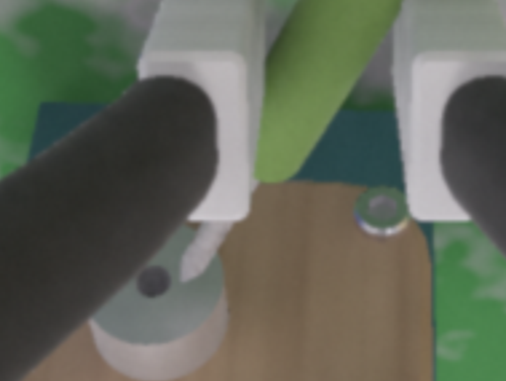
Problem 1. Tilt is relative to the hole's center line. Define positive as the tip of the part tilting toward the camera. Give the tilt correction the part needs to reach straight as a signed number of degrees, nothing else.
7
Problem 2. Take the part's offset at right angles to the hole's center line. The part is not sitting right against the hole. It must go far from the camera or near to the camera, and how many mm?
Far from the camera, by 1.9 mm.
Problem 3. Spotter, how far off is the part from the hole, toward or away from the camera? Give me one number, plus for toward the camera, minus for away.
+1.9 mm
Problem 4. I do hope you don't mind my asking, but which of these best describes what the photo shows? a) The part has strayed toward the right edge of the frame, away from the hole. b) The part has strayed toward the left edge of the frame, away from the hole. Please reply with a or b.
a
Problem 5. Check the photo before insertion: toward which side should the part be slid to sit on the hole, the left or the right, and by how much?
The left, 3.0 mm
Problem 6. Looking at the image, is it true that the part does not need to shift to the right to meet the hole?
Yes
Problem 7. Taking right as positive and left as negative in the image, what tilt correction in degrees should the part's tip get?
20°
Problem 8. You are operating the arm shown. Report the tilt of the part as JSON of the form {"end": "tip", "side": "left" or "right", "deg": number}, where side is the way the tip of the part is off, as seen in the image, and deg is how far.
{"end": "tip", "side": "left", "deg": 20}
